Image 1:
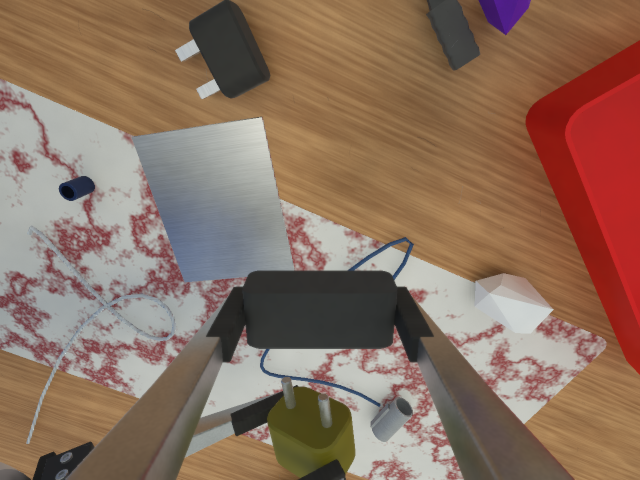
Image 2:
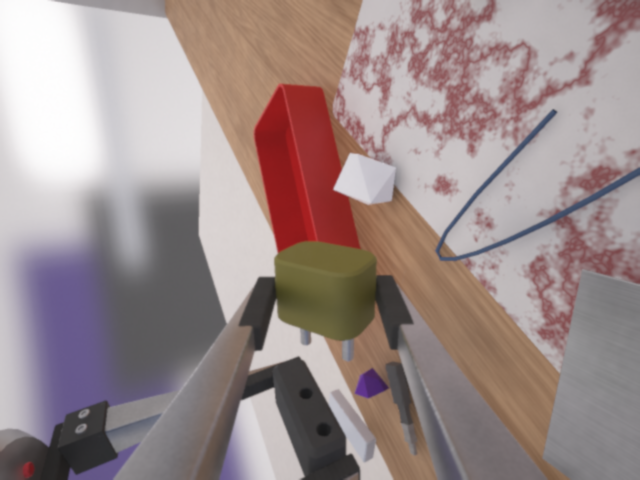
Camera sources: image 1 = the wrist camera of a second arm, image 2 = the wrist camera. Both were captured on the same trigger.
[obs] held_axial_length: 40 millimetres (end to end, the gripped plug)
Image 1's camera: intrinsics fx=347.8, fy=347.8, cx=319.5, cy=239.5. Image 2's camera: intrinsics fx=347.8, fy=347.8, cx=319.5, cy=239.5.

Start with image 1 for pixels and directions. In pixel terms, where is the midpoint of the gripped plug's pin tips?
(303, 387)

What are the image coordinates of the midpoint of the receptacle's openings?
(299, 336)

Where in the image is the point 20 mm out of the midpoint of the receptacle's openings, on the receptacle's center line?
(300, 379)

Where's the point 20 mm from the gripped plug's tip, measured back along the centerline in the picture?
(309, 422)

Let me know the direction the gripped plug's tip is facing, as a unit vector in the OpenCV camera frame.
[-0.11, -0.91, -0.39]

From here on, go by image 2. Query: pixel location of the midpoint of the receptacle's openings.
(314, 410)

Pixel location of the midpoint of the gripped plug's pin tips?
(326, 350)

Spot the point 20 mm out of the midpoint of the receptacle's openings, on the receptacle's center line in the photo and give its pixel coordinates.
(313, 374)

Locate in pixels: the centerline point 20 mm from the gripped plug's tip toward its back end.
(325, 304)

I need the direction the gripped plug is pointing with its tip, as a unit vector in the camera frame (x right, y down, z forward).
[0.02, 0.95, 0.31]

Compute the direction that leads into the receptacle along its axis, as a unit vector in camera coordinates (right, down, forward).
[0.01, 0.90, 0.43]

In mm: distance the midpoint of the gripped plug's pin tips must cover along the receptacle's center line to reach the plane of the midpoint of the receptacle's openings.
29 mm

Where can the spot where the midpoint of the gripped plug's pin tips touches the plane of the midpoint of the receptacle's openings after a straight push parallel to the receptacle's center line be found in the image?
(326, 403)

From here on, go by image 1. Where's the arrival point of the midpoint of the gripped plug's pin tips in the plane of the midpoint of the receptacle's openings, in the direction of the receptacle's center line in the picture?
(302, 326)

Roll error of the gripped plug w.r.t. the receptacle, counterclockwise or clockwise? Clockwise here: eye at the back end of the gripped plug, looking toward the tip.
Counterclockwise

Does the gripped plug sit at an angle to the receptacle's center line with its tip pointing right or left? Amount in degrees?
7 deg left

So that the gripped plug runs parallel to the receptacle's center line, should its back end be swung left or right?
Left

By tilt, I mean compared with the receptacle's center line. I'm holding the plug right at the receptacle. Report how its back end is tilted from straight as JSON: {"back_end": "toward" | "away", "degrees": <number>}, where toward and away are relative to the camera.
{"back_end": "away", "degrees": 2}

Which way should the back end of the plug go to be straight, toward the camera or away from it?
Toward the camera, by 2°.

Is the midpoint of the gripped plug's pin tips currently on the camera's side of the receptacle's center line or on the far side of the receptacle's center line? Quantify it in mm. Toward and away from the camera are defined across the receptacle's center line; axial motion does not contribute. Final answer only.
6 mm to the far side

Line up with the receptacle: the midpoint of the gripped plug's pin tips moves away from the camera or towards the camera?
Towards

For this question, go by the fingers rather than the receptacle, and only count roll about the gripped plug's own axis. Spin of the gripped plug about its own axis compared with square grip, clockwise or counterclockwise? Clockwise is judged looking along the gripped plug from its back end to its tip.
Clockwise

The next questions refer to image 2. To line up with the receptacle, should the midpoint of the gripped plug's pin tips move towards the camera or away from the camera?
Towards

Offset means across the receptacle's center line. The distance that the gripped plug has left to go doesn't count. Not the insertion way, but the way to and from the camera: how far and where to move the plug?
3 mm closer to the camera
